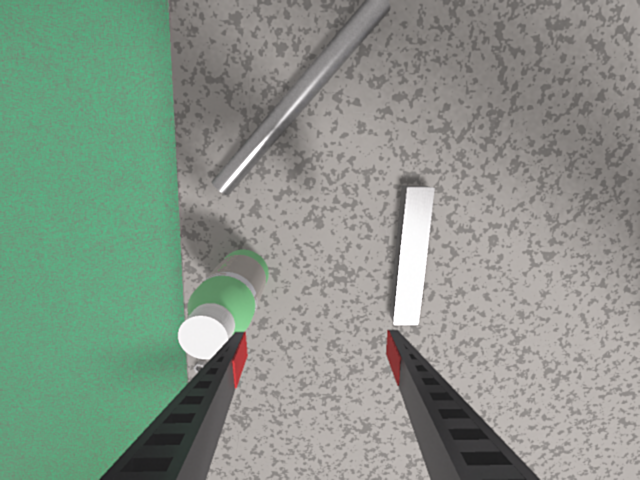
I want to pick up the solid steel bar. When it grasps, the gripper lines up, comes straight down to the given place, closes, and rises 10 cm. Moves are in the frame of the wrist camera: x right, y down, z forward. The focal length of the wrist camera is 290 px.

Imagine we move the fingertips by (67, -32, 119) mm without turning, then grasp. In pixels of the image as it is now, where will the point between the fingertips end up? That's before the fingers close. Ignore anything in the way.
(395, 257)

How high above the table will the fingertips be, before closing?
9 mm

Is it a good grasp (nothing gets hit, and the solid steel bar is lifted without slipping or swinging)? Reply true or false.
true
